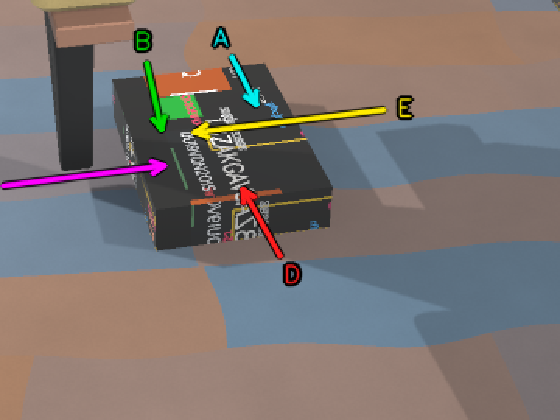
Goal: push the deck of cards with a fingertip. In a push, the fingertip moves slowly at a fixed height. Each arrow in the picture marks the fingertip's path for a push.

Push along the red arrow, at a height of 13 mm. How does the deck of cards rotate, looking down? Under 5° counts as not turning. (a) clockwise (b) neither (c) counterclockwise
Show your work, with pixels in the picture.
The push goes from (280, 256) to (242, 189).
In the picture, it goes mostly up.
The center of mass is at (214, 149). Projected to the push's height, it's at (215, 139).
The push's line passes through the center of mass.
Pushing up, through the center of mass, slides it with almost no turn.
Answer: b
